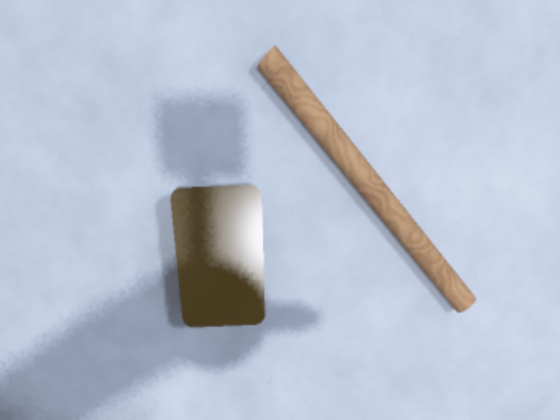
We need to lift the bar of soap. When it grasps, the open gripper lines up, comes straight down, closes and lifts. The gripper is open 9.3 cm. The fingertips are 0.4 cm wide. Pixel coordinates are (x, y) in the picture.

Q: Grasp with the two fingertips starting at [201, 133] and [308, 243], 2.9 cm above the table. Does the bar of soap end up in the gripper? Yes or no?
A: No
